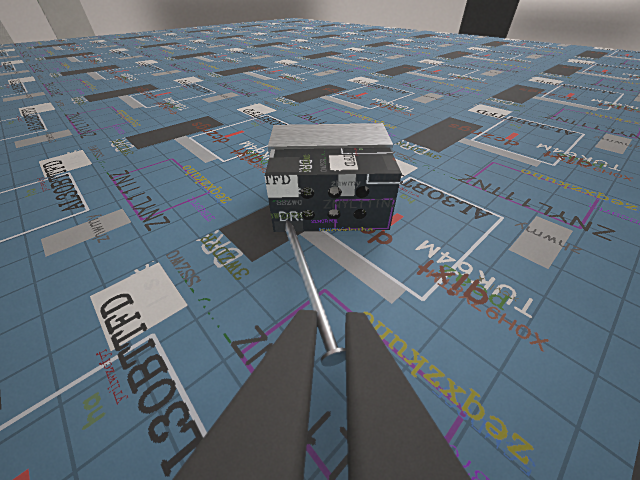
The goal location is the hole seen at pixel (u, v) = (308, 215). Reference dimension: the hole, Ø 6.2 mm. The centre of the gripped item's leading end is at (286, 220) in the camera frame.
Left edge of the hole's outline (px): (301, 214)
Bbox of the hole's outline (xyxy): [301, 209, 314, 220]
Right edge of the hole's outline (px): (314, 215)
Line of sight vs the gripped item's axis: 39°
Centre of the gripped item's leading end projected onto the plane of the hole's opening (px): (287, 214)
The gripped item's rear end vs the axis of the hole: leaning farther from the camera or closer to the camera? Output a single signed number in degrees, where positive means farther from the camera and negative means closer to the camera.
-2
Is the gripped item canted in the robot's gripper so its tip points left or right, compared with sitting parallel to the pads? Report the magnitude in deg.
20° left
